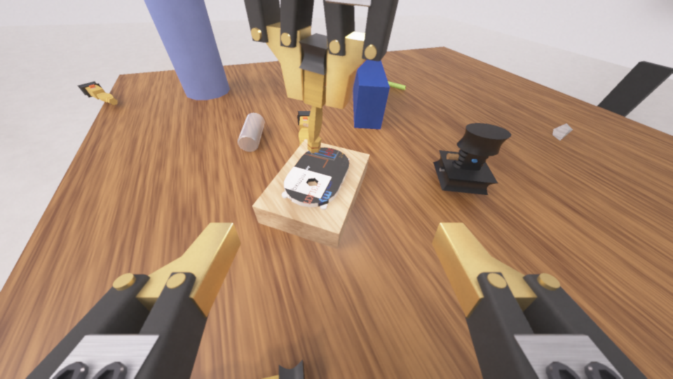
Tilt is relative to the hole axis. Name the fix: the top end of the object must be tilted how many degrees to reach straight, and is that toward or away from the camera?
1.9 degrees away from the camera

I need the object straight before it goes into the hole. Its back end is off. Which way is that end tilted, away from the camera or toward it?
Toward the camera.

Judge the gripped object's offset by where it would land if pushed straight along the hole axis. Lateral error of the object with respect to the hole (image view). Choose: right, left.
Right

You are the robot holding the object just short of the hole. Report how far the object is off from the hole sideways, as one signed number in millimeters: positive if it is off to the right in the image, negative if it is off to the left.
+2.0 mm

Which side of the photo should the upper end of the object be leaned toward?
The left.

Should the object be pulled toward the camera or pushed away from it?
pulled

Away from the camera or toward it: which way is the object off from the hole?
away

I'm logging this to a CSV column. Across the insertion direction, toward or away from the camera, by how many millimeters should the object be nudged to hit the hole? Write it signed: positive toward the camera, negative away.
3.7
